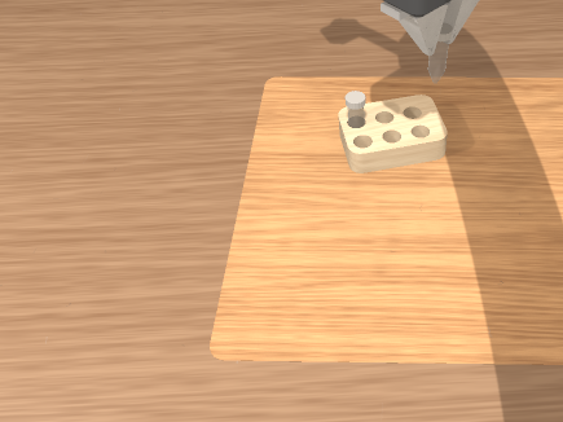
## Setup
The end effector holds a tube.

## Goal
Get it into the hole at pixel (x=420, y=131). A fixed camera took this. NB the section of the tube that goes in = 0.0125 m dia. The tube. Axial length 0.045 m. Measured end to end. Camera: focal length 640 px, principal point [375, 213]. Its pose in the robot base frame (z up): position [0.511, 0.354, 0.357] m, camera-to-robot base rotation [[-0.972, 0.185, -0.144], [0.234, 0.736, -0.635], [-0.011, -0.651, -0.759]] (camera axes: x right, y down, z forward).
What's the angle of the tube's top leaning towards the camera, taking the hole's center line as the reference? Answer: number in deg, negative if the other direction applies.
-2
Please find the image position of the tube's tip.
[435, 82]
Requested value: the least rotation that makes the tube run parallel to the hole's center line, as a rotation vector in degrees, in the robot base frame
[-1, 3, 0]
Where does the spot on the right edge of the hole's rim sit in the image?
[429, 132]
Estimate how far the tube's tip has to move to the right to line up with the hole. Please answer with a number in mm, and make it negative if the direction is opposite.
-8.5
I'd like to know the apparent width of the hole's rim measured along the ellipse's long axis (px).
19 px
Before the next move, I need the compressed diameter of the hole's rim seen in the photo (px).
13 px
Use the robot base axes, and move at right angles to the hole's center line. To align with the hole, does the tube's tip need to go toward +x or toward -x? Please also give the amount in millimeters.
+x, 9.7 mm
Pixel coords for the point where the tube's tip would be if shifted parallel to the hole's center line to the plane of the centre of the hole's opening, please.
[431, 127]
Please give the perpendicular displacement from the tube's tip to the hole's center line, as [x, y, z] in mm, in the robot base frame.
[9.7, 2.0, 0.0]
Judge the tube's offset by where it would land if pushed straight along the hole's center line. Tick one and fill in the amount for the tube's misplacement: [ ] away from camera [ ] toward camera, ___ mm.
Away from camera, 5.0 mm
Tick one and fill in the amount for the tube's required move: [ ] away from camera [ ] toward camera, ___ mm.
Toward camera, 5.0 mm
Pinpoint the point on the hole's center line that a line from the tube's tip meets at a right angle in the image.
[423, 86]
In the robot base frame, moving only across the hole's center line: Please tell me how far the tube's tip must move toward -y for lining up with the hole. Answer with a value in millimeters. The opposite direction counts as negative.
-2.0
